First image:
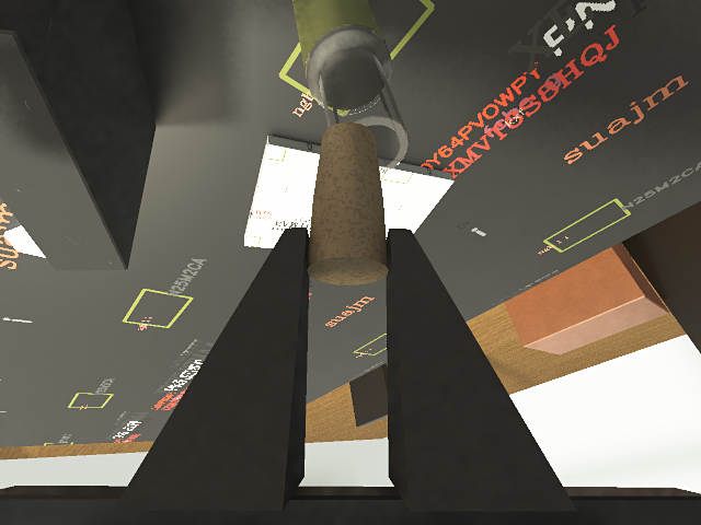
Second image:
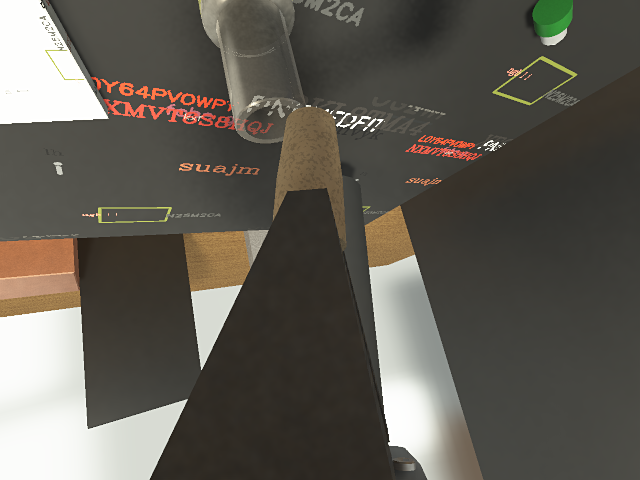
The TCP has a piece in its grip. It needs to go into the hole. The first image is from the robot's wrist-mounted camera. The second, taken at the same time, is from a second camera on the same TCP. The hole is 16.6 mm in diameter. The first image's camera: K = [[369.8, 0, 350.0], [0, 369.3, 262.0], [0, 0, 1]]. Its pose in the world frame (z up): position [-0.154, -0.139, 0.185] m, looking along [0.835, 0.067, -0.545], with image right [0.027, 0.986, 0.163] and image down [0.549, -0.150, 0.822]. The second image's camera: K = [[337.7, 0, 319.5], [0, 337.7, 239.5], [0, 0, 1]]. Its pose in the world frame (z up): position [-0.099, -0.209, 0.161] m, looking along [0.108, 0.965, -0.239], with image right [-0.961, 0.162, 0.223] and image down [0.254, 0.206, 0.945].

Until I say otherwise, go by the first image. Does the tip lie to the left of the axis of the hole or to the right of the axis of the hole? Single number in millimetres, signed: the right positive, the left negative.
-5.3

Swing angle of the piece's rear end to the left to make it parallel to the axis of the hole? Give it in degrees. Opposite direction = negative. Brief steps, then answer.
Tip at [348, 141]
30 mm back along its center line: [347, 253]
If it were straight, that would be at [372, 236]
The difference has a component of 29.6 px to the left
At about 4.78 px/mm, that's 29.6 / 4.78 = 6.2 mm
Its rear end leans asin(6.2 / 30) = 12° that way, so its tip points to the right
So: -12

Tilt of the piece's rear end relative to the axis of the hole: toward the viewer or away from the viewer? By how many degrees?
9 degrees away

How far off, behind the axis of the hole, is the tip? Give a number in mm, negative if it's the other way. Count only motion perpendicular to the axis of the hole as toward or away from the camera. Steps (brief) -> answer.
The first image: tip at [348, 141], hole at [371, 149]
The second image: tip at [310, 124], hole at [272, 123]
Let g be the gap along the axis, d the offset away from the first image's camera, and s the offset to the right in the first image
s ≈ -5.3 mm
In the first image it looks -3.7 mm out along the axis: 0.66 g + 0.75 d + 0.03 s = -3.7
In the second image it looks 9.8 mm across the axis (right is positive): -0.93 d + 0.38 s = 9.8
Solving: g = 9.1 mm, d = -12.7 mm
So: -12.7
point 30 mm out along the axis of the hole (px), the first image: [396, 231]
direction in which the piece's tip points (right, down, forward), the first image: [0.00, -0.93, 0.37]
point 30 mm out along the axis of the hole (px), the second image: [293, 217]
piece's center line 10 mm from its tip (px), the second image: [310, 156]
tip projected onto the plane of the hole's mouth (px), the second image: [303, 95]
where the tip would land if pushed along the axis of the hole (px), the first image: [343, 118]

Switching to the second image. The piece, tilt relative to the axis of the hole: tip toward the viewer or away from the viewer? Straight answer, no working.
away

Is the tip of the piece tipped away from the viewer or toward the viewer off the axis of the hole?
away
